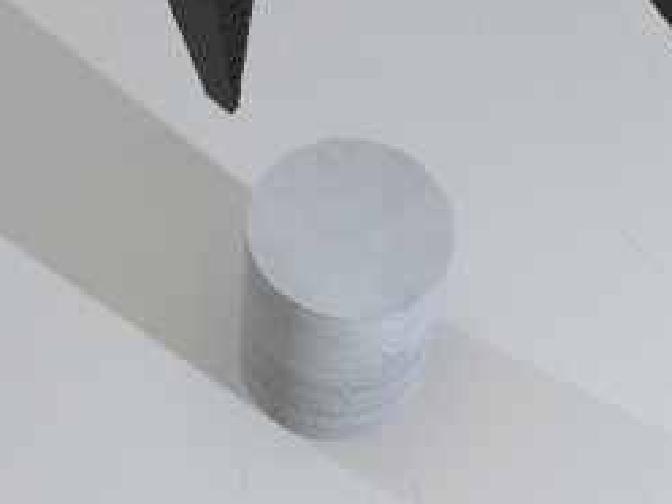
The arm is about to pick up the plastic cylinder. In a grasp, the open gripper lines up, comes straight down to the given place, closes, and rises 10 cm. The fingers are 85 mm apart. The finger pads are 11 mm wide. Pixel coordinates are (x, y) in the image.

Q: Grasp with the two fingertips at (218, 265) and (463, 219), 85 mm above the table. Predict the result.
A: It's held firmly, and lifts cleanly.
